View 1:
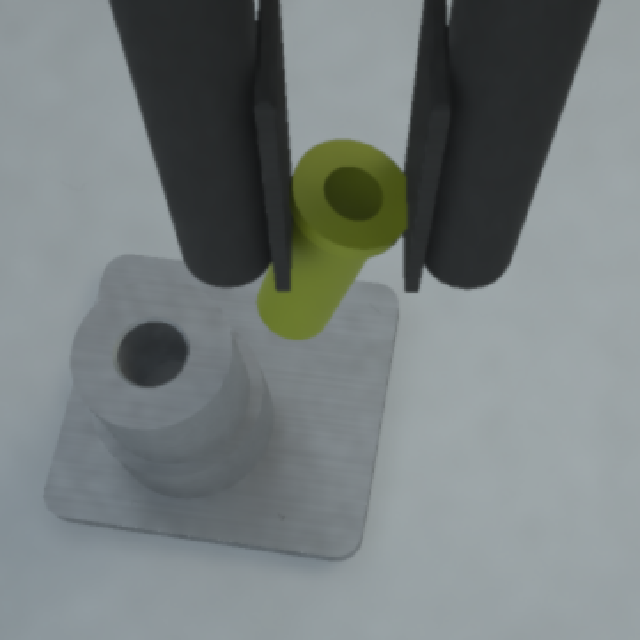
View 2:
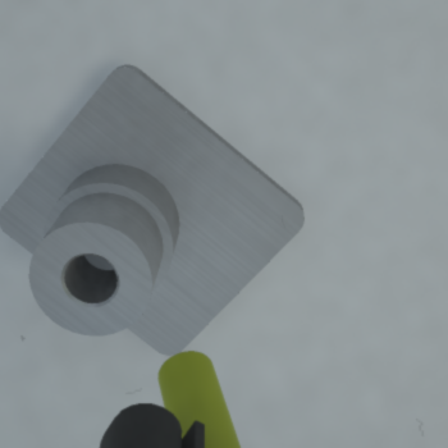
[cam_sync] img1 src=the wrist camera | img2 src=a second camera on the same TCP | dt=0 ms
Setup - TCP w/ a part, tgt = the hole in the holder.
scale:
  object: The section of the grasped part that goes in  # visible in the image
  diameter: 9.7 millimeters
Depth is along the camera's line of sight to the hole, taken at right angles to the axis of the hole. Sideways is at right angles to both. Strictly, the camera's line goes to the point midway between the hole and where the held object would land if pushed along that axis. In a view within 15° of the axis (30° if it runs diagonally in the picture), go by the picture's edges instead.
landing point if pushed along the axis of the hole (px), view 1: [303, 344]
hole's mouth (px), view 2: [90, 280]
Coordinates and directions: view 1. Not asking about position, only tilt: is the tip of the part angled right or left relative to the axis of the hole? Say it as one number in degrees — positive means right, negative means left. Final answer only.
-18
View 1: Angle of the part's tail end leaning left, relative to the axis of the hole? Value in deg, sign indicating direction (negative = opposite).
-18
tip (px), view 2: [185, 373]
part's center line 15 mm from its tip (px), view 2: [206, 443]
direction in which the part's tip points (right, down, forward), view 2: [-0.21, -0.43, 0.88]
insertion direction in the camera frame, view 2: [0.09, -0.28, 0.96]
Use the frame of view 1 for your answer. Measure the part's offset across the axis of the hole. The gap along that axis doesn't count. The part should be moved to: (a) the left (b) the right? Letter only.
a
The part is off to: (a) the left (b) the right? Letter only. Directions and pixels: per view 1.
b
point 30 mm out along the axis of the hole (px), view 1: [83, 243]
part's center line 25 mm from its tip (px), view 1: [348, 202]
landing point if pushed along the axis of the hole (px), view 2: [192, 335]
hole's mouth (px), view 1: [151, 352]
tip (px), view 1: [293, 305]
